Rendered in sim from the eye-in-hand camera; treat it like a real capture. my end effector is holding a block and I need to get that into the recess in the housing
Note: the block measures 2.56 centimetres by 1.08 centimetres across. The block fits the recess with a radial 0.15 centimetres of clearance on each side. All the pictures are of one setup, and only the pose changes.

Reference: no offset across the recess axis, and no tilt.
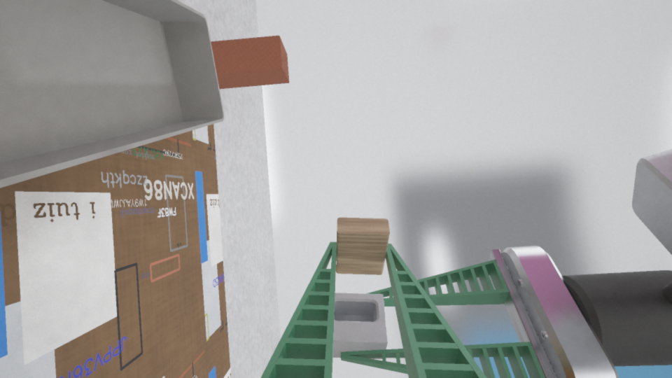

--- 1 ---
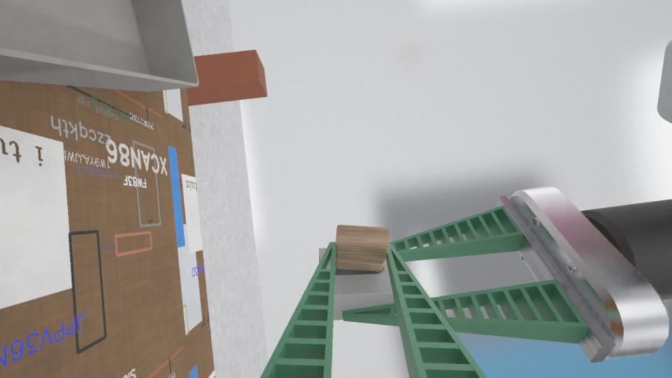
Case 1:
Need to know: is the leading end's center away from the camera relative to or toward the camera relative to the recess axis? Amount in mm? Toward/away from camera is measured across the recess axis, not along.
away, 0.3 mm

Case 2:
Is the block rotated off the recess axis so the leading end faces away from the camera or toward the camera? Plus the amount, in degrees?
away, 19.2°

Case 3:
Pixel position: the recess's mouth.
x=355, y=263

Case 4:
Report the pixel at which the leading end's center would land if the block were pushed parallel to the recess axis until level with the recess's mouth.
x=359, y=262

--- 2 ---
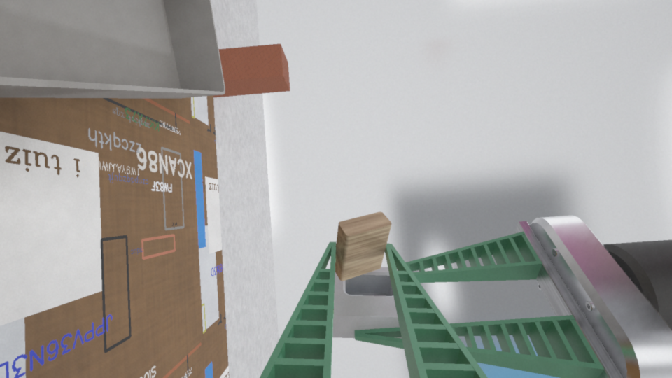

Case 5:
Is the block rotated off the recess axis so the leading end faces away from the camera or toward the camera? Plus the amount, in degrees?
toward, 3.6°

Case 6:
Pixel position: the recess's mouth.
x=370, y=283

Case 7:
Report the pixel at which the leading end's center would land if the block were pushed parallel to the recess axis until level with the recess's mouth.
x=355, y=282

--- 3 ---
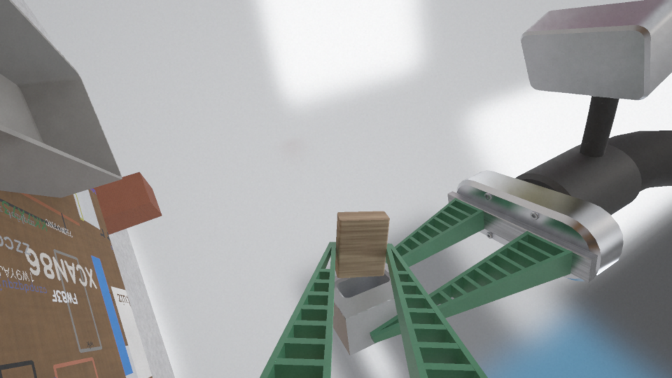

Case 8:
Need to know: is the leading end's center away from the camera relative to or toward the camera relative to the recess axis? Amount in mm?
toward, 1.4 mm

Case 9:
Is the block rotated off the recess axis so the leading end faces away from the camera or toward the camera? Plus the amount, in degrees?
toward, 4.0°

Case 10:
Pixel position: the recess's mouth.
x=363, y=280

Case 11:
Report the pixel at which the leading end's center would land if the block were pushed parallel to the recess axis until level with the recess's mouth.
x=360, y=282

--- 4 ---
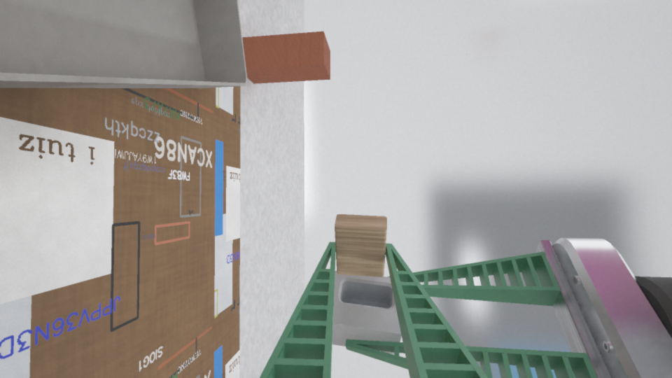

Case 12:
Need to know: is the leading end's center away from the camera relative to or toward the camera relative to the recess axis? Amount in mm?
away, 7.2 mm

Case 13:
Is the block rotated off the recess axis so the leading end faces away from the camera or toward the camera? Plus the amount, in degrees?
toward, 7.3°

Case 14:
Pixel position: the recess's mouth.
x=366, y=292

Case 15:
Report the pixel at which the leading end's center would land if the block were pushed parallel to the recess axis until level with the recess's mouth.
x=359, y=280

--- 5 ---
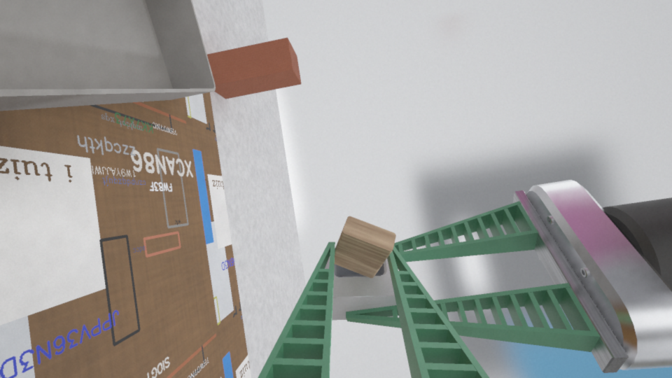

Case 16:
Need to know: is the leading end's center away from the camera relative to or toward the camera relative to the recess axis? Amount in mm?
toward, 1.7 mm

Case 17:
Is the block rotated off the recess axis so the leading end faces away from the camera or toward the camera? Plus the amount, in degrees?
away, 12.3°

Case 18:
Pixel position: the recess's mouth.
x=358, y=264

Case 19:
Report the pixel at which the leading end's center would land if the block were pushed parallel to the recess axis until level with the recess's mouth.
x=354, y=267

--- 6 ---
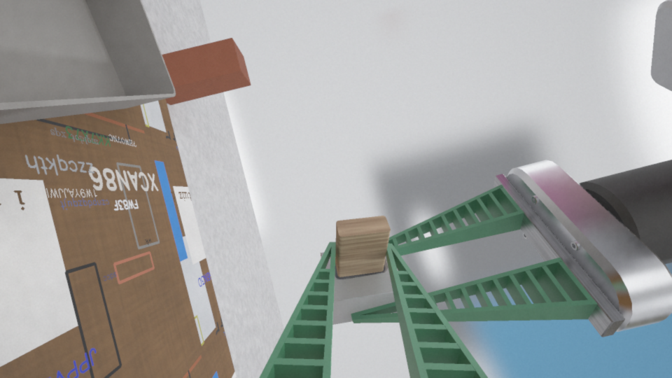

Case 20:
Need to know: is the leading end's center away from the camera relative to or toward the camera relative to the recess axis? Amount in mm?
toward, 2.3 mm

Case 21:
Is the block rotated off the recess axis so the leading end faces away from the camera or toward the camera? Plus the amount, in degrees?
toward, 0.8°

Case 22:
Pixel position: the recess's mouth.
x=358, y=264

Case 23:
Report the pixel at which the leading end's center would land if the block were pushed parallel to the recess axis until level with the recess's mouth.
x=359, y=267

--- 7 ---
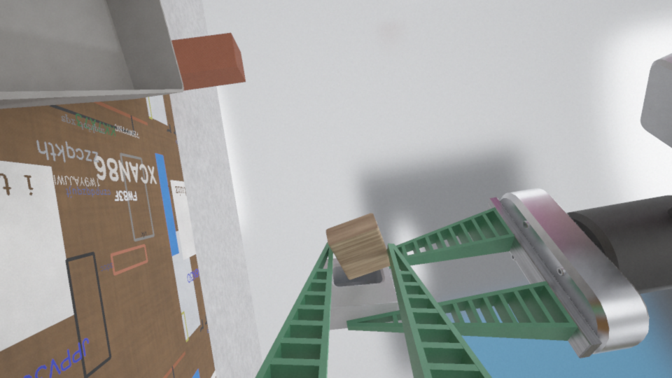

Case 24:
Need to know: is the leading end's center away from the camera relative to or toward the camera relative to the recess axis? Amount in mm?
toward, 1.7 mm

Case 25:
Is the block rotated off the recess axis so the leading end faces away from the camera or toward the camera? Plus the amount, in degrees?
away, 5.5°

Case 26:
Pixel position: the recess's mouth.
x=357, y=273

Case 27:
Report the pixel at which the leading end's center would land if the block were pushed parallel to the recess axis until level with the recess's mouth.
x=366, y=277
